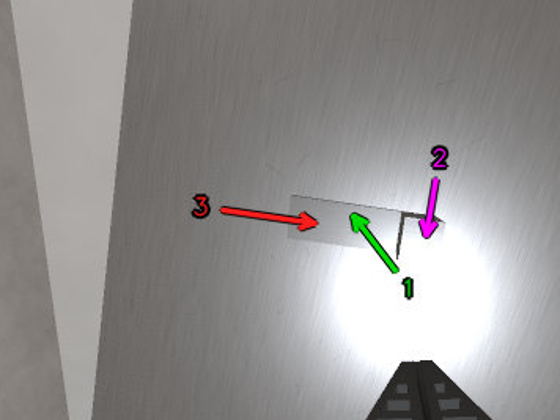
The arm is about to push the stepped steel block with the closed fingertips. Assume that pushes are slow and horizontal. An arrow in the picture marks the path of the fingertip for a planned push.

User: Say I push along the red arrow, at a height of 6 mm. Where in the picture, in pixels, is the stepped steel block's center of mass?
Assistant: [389, 232]

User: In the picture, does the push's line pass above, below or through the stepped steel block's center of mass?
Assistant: Through it

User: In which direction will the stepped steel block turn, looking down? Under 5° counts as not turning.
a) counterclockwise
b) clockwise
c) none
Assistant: c
